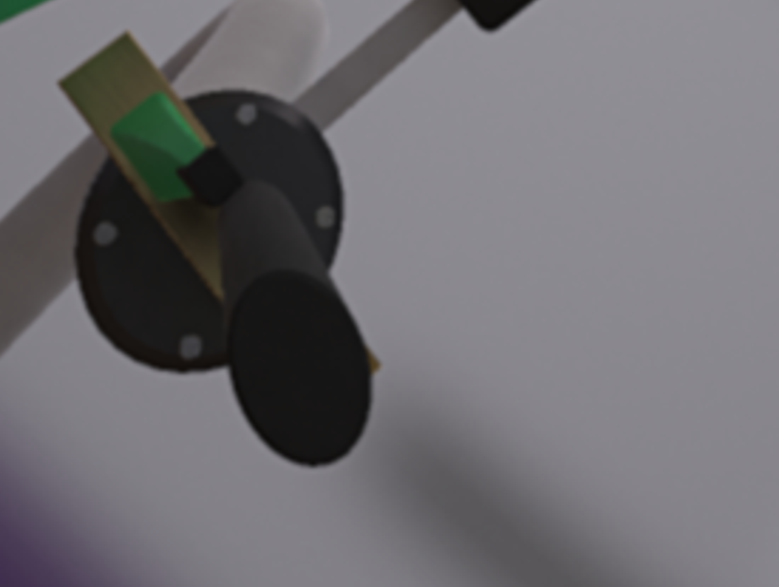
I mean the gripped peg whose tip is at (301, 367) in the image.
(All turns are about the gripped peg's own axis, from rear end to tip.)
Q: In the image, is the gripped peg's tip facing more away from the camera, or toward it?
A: toward

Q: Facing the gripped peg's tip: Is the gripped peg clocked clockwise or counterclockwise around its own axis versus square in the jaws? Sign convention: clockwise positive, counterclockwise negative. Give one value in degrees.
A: 9

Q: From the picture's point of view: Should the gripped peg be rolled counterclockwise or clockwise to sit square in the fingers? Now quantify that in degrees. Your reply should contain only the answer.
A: counterclockwise, 9°
